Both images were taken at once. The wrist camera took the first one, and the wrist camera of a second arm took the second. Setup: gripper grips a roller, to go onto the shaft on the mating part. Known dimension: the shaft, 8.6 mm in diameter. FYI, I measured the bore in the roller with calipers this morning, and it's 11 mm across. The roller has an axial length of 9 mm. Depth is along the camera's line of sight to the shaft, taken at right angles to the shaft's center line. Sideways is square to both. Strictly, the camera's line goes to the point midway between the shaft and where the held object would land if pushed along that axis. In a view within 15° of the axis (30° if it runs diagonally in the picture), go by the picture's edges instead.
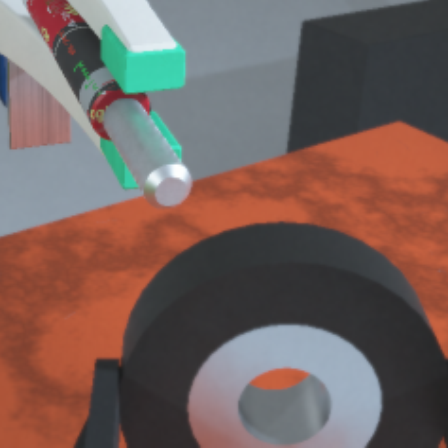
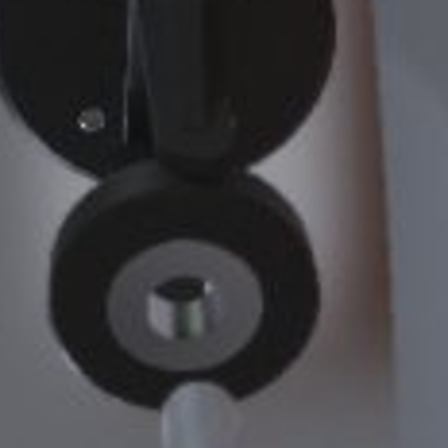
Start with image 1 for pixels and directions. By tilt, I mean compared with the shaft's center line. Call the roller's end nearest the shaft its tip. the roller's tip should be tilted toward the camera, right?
yes
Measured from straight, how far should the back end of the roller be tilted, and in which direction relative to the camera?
10°, away from the camera
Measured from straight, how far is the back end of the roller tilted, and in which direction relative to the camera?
10°, toward the camera
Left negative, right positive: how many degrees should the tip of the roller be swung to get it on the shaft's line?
-15°
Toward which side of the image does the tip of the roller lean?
Right
